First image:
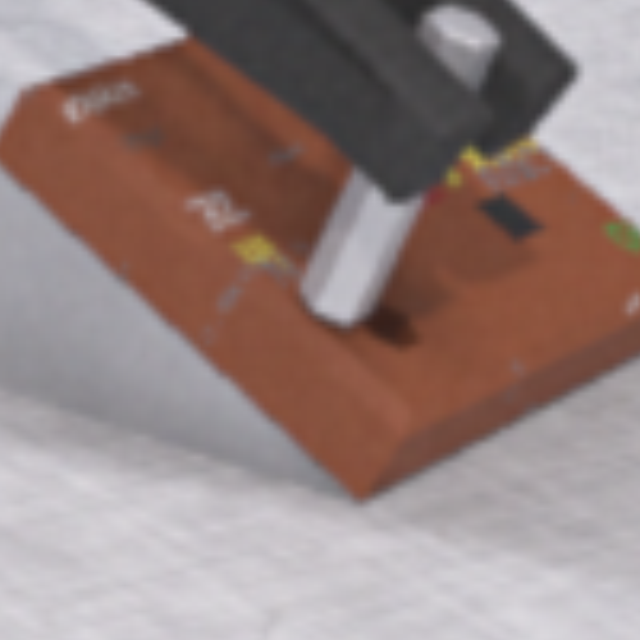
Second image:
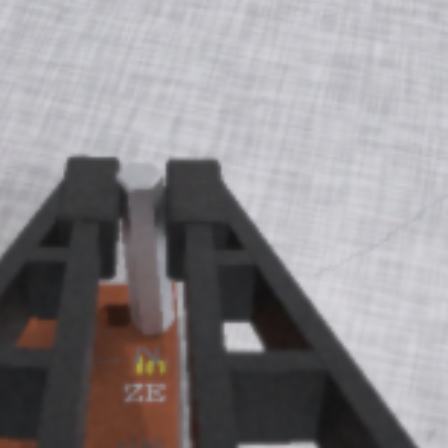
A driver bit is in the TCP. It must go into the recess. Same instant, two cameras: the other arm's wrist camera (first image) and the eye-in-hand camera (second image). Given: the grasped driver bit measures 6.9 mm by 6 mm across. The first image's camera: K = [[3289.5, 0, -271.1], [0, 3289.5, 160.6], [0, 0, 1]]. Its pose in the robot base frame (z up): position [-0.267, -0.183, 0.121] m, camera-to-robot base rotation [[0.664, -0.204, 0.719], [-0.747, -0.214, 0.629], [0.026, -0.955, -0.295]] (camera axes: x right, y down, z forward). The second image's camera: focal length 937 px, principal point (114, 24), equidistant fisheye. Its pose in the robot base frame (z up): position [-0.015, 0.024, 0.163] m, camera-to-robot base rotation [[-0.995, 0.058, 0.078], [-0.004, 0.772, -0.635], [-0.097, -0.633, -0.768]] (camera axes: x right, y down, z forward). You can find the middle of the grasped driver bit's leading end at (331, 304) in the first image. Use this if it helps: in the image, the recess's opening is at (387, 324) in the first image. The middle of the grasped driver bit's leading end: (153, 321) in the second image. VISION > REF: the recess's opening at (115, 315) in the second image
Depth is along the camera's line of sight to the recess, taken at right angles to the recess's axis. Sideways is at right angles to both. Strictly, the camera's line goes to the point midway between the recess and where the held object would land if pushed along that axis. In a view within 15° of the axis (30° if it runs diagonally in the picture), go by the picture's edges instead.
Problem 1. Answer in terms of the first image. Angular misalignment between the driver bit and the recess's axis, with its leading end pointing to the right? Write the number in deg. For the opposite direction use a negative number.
+7.0
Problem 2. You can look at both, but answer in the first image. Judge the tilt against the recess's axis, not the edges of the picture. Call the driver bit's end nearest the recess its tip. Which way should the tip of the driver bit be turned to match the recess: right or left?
Left
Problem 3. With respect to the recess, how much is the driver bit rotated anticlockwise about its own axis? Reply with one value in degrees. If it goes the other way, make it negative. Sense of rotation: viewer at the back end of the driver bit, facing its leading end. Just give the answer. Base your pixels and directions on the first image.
+1.0
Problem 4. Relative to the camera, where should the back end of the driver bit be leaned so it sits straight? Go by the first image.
Toward the camera
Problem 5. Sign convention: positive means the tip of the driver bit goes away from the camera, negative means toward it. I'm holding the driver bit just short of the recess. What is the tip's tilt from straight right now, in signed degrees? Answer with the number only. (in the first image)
-2.2
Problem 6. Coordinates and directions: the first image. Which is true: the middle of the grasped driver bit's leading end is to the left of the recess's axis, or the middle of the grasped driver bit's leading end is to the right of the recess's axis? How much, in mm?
5 mm left
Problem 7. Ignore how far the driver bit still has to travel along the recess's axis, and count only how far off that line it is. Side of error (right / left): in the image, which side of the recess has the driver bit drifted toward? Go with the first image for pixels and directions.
Left
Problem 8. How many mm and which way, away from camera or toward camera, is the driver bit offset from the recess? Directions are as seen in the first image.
5 mm toward the camera.
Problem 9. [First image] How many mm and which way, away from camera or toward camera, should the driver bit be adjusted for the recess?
5 mm away from the camera.
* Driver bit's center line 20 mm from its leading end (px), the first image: (414, 131)
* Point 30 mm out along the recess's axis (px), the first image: (547, 88)
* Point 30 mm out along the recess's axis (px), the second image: (99, 165)
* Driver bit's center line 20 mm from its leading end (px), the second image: (144, 233)
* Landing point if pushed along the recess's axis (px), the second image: (153, 328)
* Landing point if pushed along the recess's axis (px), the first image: (324, 315)
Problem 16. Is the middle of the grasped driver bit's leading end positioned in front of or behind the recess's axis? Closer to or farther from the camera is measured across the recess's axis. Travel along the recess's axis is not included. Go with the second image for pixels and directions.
In front
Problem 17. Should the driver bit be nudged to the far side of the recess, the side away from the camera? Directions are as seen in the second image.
Yes
